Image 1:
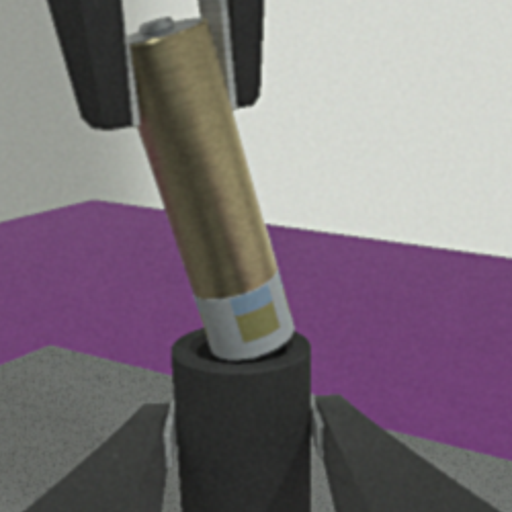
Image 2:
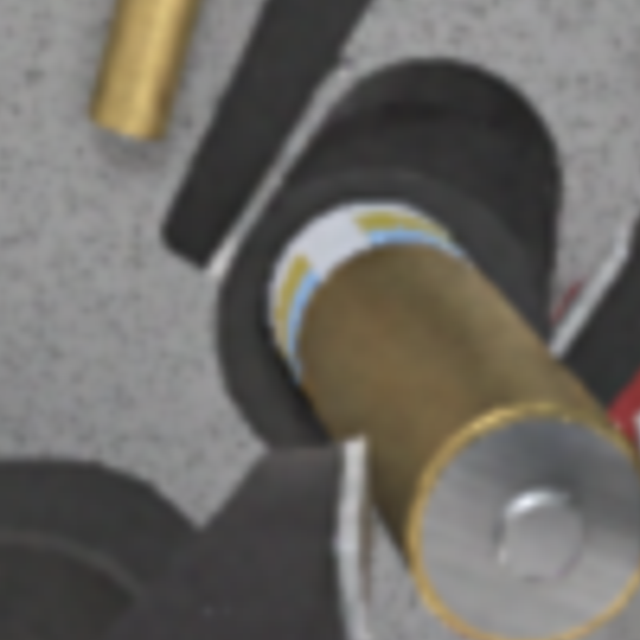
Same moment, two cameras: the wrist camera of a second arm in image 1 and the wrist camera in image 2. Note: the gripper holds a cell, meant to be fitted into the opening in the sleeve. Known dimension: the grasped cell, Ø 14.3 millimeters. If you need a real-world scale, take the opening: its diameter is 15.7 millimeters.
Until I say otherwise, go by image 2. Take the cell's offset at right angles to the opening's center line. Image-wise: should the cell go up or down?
Down
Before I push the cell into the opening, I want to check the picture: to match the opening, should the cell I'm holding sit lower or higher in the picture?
lower
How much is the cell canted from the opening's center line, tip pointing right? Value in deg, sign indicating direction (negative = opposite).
-15.2
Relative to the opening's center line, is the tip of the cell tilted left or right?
left
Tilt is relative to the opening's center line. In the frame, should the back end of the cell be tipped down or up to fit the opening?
up
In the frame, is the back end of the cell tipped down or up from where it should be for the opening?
down
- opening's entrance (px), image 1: x=241, y=344
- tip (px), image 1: x=253, y=339
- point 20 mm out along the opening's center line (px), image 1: x=237, y=229
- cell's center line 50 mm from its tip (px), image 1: x=157, y=30
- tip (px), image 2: x=370, y=300
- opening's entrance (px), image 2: x=380, y=334
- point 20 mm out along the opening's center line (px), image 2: x=355, y=404
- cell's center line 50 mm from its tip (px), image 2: x=536, y=531
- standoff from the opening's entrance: 1.8 mm
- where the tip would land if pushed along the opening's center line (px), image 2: x=372, y=294
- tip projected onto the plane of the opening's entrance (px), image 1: x=253, y=349
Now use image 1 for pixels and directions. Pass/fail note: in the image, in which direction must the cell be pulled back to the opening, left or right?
Left
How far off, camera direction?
2.2 mm too close to the camera.
